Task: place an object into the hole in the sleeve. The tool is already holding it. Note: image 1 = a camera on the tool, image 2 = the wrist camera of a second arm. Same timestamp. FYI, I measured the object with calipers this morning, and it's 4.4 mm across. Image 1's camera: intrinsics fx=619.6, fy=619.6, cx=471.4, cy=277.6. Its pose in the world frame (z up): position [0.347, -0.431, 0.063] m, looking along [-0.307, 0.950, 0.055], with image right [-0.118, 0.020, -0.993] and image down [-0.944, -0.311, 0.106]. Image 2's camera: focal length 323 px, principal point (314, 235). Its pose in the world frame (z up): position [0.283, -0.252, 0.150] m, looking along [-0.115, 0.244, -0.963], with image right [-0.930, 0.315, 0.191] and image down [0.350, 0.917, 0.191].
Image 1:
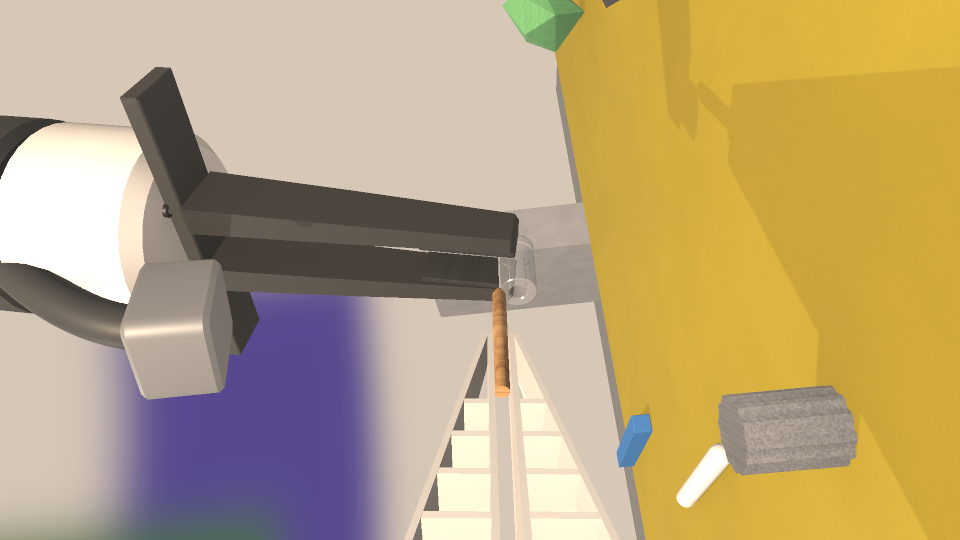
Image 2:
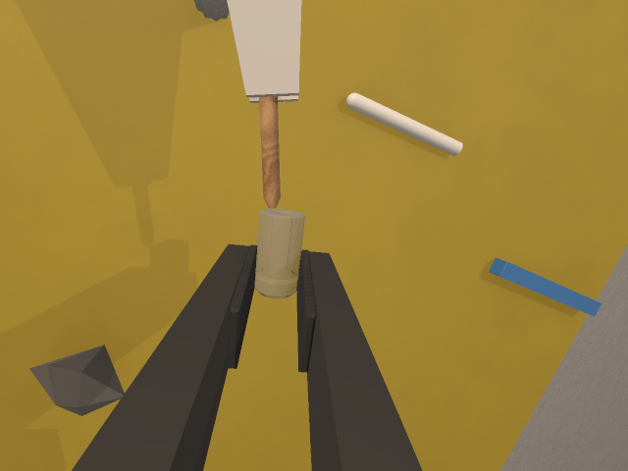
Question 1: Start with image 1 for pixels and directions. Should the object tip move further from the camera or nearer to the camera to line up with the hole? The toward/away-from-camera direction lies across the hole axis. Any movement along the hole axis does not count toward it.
Further

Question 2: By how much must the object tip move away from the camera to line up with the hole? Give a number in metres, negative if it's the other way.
0.0033

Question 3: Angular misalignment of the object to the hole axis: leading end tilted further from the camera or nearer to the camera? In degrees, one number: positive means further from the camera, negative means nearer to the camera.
7
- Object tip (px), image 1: (499, 290)
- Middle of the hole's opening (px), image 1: (518, 292)
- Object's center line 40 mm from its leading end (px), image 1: (501, 379)
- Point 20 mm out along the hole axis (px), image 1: (521, 338)
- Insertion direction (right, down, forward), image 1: [0.01, -0.68, 0.73]
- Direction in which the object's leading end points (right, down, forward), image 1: [0.02, -0.59, 0.81]
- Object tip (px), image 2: (272, 207)
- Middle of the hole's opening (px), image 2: (283, 212)
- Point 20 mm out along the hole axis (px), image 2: (290, 139)
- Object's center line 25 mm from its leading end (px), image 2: (268, 105)
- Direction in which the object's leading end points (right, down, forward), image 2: [0.01, 0.97, 0.23]
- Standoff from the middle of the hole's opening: 0.0020 m
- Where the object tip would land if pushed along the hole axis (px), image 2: (271, 215)
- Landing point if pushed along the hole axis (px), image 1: (498, 286)
